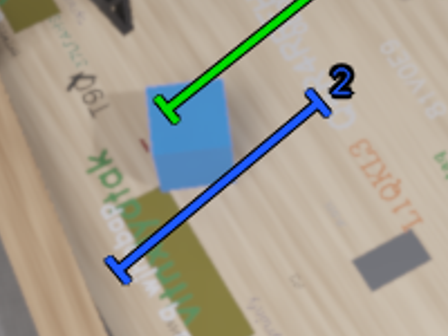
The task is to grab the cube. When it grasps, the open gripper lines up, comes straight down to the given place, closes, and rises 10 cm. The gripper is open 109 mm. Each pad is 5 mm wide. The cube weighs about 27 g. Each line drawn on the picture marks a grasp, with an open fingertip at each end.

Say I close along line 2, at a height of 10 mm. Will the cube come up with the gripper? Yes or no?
No
